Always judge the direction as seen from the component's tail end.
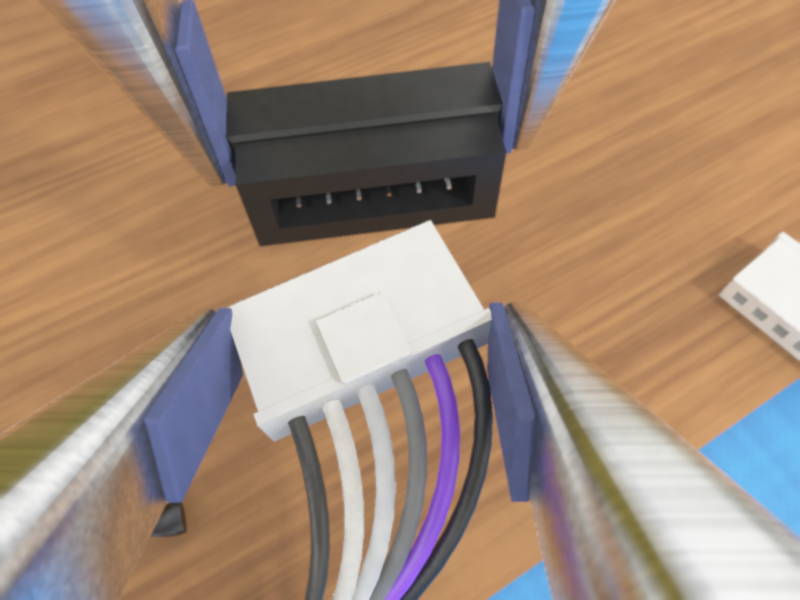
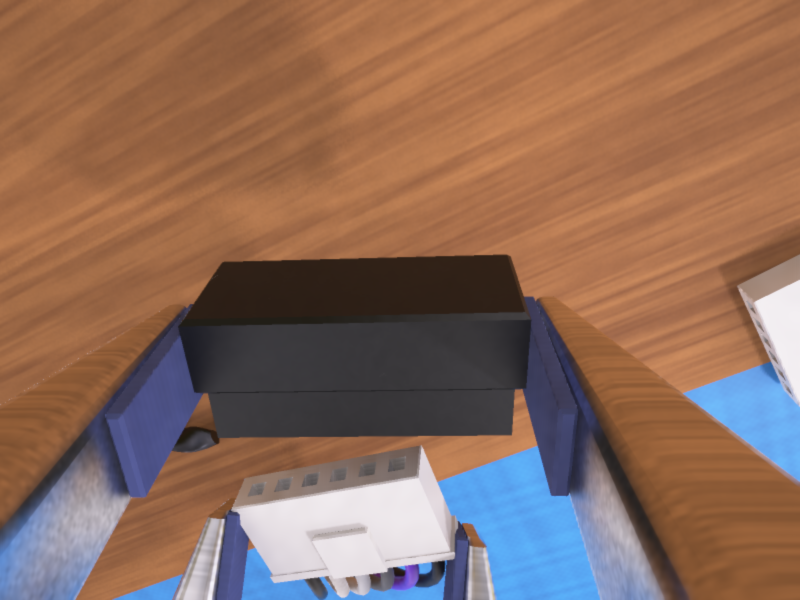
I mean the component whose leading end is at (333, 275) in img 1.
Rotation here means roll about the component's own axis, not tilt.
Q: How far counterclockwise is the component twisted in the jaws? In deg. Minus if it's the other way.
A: 3

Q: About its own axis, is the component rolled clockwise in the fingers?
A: No

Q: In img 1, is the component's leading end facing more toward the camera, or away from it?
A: Away
